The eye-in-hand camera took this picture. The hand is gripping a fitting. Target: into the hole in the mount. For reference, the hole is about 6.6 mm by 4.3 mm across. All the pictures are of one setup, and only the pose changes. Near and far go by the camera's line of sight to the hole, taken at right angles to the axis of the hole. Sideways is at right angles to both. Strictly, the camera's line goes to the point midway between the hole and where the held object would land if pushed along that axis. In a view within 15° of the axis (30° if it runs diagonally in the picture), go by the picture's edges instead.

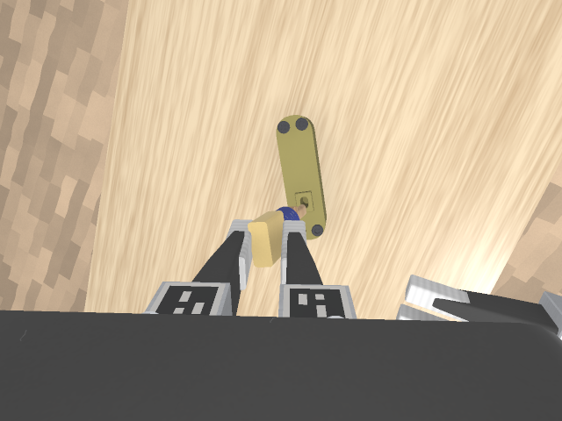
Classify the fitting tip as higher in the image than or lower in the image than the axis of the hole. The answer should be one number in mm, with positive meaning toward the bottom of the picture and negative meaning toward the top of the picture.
2
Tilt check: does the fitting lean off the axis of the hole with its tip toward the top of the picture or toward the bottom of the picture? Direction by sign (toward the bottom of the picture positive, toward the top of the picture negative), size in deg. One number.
1

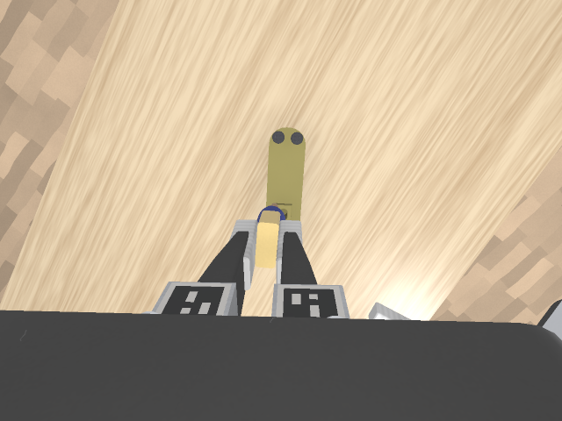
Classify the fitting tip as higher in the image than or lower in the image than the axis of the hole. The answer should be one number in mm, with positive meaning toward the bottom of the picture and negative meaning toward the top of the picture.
-5
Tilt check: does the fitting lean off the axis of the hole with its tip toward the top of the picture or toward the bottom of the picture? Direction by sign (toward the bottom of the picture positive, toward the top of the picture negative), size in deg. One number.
0

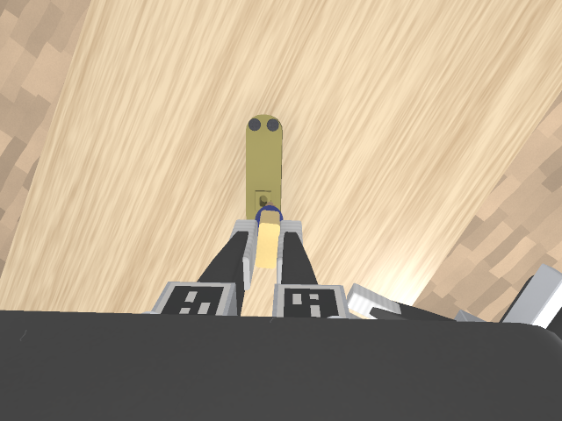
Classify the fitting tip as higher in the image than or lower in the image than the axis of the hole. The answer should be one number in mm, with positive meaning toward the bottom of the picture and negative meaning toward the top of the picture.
1
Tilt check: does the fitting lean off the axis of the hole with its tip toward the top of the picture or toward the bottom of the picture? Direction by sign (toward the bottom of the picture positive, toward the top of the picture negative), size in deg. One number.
0

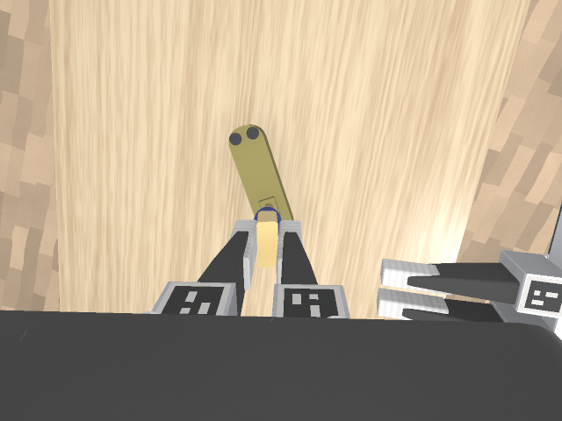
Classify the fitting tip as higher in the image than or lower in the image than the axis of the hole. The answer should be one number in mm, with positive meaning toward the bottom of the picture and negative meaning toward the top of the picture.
-1
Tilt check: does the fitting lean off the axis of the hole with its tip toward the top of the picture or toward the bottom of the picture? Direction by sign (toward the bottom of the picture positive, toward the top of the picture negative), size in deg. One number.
2

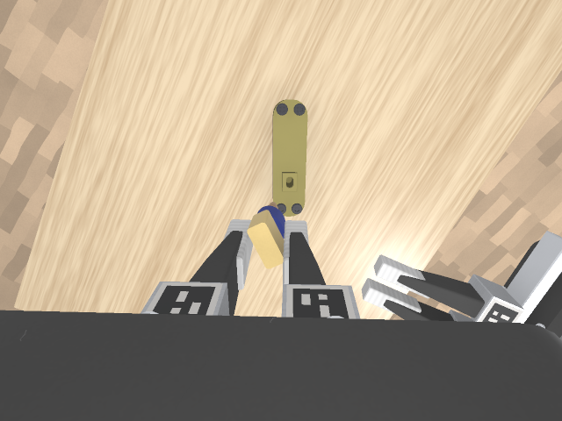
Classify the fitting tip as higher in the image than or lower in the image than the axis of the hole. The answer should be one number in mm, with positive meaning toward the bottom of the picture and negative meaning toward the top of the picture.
7
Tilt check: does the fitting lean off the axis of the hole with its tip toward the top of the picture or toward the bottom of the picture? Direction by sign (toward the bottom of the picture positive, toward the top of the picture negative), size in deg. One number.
4

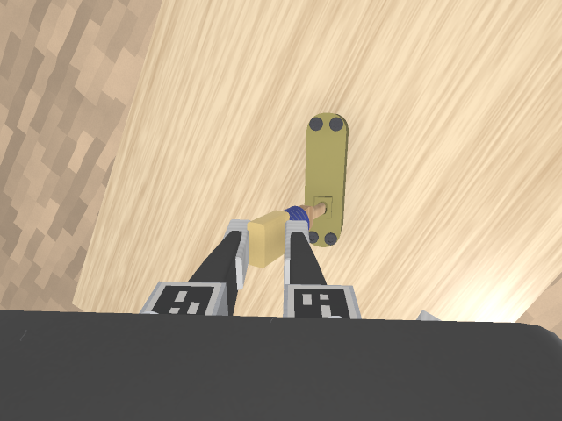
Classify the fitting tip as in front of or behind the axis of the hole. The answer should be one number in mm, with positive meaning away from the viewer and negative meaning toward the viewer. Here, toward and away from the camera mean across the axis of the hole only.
0
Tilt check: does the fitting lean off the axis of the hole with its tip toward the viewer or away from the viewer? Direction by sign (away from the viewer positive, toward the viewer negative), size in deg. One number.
-8

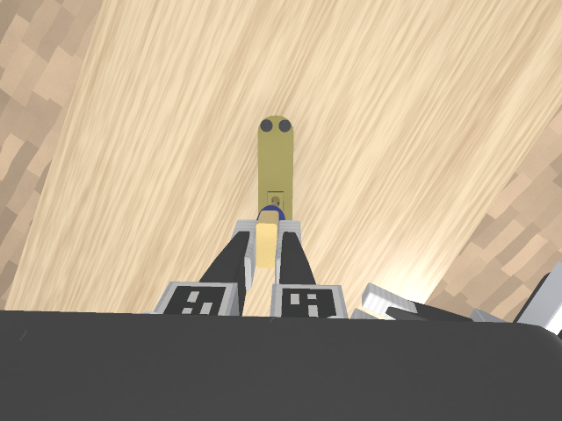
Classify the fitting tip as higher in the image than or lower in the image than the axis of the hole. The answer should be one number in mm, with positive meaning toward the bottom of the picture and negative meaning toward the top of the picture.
0
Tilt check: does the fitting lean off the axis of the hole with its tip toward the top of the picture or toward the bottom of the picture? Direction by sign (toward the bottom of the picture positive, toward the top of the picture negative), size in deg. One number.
0
